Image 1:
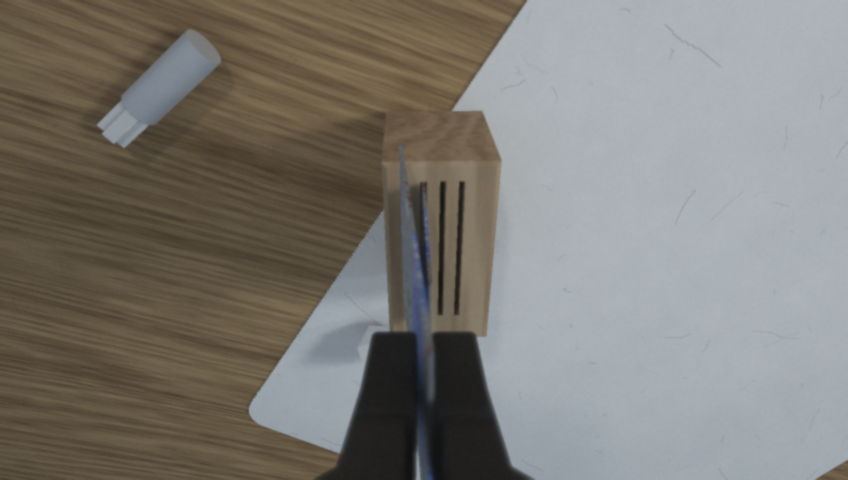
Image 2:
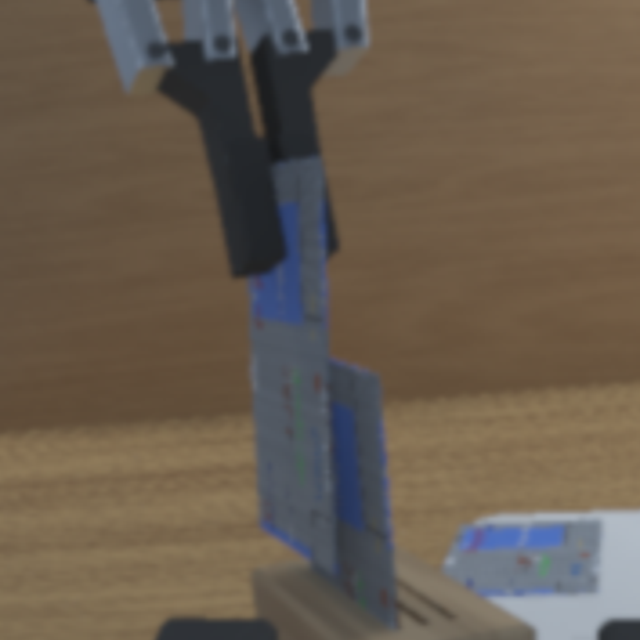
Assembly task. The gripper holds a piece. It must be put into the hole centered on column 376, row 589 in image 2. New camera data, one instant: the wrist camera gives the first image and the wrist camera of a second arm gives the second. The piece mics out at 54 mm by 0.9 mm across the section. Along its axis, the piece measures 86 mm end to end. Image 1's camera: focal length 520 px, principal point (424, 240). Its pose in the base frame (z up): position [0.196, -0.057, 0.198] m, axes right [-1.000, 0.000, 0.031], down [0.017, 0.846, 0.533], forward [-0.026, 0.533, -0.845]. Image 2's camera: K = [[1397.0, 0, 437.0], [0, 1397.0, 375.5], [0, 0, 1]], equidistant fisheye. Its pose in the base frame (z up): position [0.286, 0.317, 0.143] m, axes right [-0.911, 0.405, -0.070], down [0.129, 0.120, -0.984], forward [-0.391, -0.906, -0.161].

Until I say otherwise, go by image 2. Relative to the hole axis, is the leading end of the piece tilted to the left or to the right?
Left
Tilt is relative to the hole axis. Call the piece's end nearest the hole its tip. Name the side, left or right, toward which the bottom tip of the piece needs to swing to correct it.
right
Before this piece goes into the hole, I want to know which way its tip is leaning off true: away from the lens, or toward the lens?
Toward the lens
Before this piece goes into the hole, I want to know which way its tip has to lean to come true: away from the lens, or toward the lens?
Away from the lens
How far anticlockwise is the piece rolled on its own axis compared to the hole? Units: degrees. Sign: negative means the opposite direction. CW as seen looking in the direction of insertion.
0
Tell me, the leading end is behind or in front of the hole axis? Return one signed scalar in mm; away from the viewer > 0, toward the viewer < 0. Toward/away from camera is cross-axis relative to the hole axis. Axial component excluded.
11
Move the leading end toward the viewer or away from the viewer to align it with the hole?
Toward
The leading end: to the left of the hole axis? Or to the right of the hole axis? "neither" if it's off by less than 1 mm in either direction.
Left
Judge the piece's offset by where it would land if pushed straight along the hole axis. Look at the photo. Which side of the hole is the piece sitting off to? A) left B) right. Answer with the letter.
A
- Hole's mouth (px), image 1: (441, 254)
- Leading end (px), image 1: (402, 226)
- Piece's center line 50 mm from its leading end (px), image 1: (414, 330)
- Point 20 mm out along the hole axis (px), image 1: (445, 290)
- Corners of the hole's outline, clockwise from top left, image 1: (439, 183), (445, 183), (442, 314), (437, 314)
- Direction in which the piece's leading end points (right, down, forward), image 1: [-0.09, -0.51, 0.86]
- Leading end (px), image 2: (295, 549)
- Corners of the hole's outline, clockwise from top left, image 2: (331, 560), (338, 559), (429, 622), (421, 624)
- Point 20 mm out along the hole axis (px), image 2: (369, 500)
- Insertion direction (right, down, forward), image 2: [0.07, 0.98, 0.16]
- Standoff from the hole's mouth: 7 mm
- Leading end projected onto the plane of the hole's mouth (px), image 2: (298, 581)
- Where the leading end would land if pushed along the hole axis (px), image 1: (403, 214)
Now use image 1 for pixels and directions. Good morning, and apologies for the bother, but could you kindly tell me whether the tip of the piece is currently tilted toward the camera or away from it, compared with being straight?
Away
